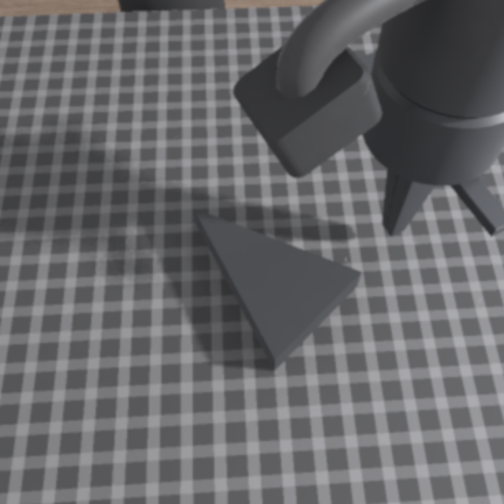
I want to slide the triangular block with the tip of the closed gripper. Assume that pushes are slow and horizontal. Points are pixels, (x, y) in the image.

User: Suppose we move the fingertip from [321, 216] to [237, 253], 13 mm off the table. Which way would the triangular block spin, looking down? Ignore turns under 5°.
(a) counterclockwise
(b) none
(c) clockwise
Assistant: a
